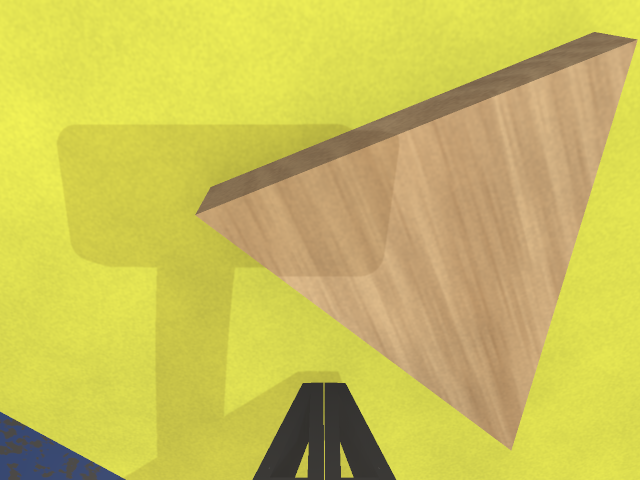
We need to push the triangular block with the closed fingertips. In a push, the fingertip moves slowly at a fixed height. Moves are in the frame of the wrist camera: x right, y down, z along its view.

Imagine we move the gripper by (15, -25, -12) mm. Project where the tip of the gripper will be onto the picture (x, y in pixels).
(406, 286)

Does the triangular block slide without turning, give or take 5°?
Yes

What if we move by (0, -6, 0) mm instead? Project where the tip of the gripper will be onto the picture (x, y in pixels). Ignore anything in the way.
(324, 373)
